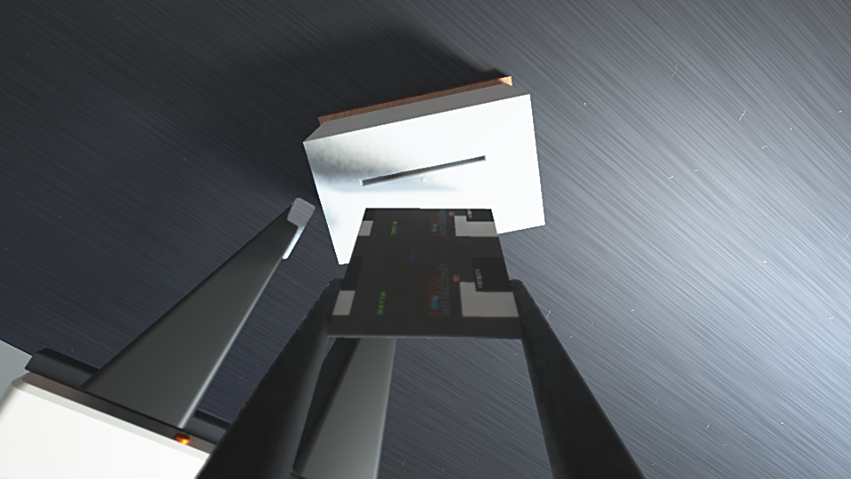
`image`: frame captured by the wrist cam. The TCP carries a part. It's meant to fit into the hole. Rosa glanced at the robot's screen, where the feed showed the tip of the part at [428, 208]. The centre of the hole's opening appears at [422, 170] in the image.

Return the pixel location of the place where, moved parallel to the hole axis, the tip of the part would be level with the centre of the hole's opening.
[427, 200]
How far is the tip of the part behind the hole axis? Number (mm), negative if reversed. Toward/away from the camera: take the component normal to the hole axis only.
14.0
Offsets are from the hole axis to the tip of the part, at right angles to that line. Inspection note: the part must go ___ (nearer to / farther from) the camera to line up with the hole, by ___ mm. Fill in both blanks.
Nearer to, 14.0 mm
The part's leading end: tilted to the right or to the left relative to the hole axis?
Right
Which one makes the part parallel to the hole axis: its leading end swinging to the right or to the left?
Left
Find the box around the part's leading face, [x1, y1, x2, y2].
[368, 207, 488, 209]
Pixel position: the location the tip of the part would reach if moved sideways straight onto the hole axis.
[423, 177]
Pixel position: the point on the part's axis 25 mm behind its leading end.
[427, 235]
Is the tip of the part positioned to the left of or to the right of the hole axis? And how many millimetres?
1.1 mm right
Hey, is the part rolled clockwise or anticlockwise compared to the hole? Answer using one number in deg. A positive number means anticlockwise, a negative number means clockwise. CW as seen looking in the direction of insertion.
-11
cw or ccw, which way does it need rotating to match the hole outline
ccw
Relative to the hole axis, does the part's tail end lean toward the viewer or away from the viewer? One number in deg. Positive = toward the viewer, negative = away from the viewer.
-5
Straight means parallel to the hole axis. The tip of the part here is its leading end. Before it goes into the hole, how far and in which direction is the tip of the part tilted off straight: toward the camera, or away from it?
5° toward the camera
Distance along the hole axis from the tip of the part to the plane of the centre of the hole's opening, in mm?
Unclear from nearly end-on: probably 7 to 30 mm. A look from the side would settle it.
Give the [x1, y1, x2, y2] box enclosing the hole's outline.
[361, 155, 484, 184]
